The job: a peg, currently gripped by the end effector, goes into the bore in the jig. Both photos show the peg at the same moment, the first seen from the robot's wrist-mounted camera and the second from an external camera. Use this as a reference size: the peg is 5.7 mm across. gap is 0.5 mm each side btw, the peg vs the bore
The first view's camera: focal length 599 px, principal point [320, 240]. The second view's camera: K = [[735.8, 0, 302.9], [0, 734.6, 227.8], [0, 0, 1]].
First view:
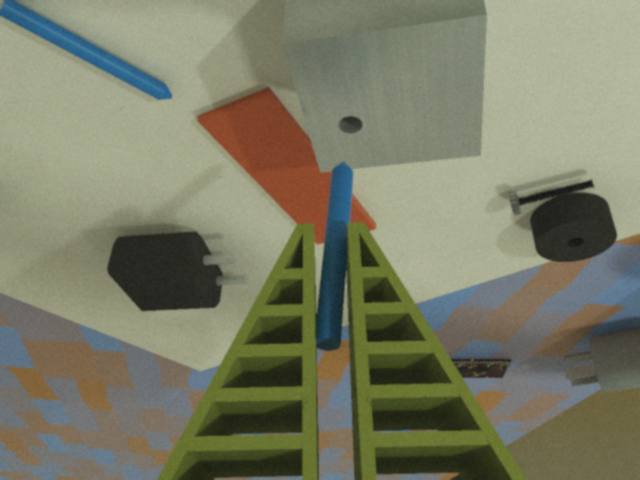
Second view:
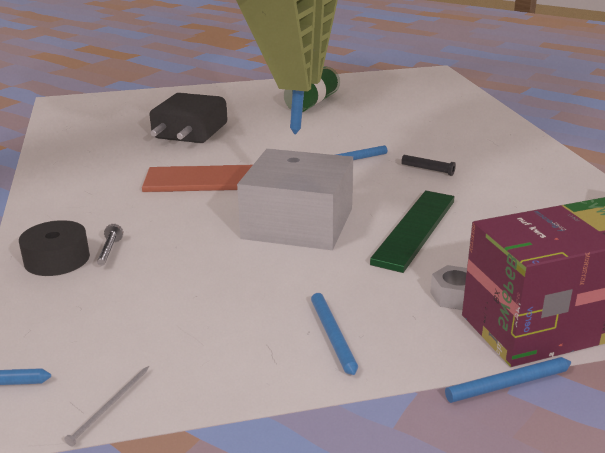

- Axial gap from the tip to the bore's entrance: 14.0 mm

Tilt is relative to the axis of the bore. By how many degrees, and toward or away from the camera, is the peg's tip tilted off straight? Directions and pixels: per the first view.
4 degrees, away from the camera.

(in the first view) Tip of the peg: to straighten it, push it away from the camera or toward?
Toward

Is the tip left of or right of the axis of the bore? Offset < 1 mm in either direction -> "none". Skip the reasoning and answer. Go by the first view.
Left

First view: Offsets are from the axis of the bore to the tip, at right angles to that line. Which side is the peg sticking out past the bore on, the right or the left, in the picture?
left
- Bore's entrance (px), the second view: [293, 160]

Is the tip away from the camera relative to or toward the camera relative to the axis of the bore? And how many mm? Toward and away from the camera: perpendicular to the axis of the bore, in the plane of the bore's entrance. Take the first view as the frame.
Toward, 0.2 mm
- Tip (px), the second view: [295, 134]
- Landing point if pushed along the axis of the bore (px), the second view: [295, 158]
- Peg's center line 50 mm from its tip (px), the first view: [328, 331]
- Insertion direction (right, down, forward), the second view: [0.01, 0.88, 0.48]
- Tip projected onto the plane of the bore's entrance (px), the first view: [343, 124]
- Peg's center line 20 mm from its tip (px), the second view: [297, 96]
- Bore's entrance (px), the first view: [350, 124]

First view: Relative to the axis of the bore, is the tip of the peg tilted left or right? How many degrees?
Right, 3 degrees

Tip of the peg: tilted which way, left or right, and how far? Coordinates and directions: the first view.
3° to the right
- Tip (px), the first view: [343, 163]

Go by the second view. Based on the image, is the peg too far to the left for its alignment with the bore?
No

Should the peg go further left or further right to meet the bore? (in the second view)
left
